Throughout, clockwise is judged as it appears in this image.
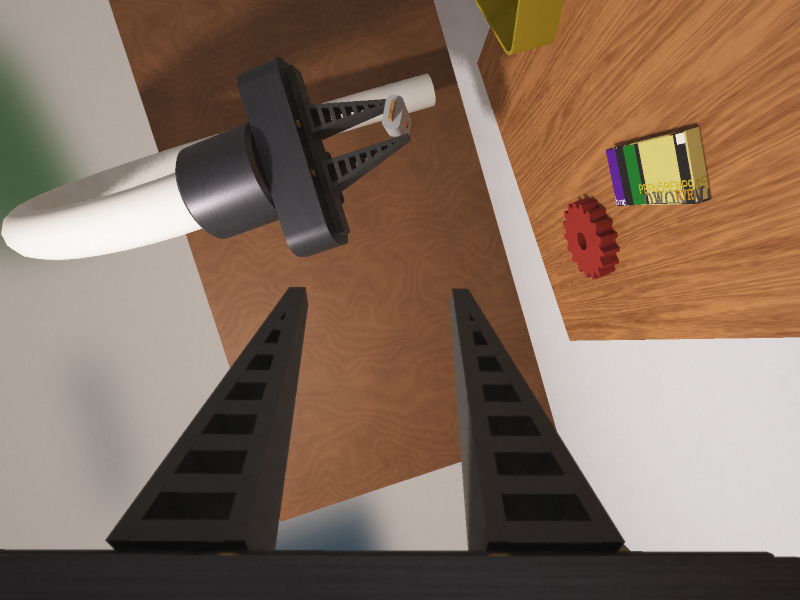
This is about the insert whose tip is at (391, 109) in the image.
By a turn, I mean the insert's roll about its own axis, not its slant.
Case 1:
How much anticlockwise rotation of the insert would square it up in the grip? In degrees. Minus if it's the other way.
+28.5
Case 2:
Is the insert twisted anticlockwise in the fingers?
No
